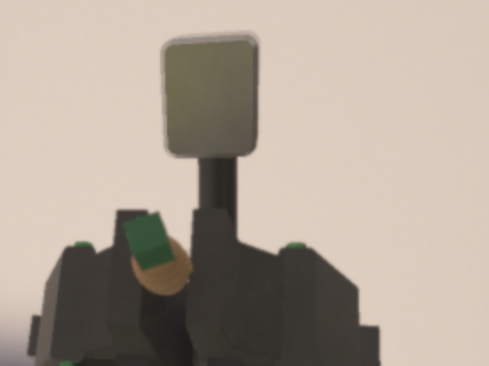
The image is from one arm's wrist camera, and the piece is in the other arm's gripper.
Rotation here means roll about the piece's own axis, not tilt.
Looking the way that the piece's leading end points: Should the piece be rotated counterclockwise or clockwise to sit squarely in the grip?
Counterclockwise

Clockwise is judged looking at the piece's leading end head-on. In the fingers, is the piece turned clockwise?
No

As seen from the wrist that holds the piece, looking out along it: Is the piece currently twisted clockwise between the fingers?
Yes

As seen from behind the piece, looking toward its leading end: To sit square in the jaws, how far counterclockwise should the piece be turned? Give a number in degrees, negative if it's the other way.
20
